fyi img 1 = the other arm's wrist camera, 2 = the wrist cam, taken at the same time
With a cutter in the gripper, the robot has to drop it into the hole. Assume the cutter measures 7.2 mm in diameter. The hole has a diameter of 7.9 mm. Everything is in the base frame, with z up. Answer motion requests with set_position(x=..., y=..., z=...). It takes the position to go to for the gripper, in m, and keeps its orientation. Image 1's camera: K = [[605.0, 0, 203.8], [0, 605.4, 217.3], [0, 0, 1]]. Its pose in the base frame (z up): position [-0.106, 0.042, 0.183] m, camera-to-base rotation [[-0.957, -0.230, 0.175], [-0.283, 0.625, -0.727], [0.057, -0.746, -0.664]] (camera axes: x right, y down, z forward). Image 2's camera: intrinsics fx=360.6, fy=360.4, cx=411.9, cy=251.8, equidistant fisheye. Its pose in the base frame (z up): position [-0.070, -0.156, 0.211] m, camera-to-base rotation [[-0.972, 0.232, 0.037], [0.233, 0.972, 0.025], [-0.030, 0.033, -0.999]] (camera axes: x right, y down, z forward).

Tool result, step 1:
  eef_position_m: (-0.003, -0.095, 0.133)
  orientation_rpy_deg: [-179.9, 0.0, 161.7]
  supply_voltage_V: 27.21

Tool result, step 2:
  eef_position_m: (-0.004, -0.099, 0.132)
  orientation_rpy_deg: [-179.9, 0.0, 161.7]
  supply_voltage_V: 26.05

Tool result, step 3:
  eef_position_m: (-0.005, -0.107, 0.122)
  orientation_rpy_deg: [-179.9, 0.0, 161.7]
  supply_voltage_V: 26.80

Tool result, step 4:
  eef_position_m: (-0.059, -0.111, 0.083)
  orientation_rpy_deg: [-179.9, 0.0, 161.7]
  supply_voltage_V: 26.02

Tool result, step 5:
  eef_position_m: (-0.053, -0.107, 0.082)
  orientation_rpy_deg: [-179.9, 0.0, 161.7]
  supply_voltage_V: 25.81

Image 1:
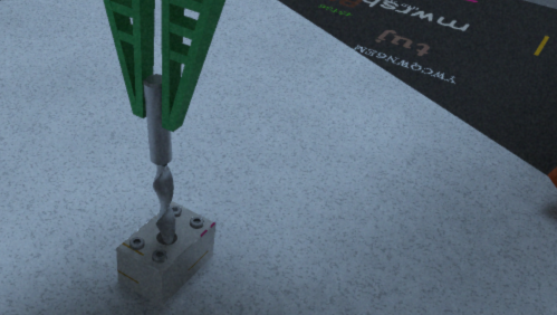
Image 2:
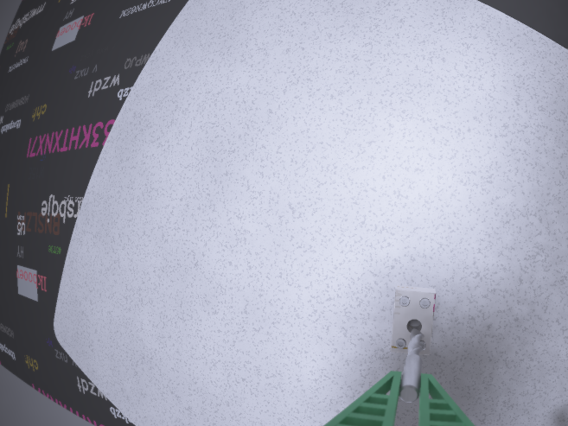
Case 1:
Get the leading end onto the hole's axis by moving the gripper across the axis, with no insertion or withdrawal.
set_position(x=-0.052, y=-0.110, z=0.082)
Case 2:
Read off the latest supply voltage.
25.81 V
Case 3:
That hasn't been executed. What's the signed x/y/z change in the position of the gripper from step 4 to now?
(0.006, 0.004, -0.001)
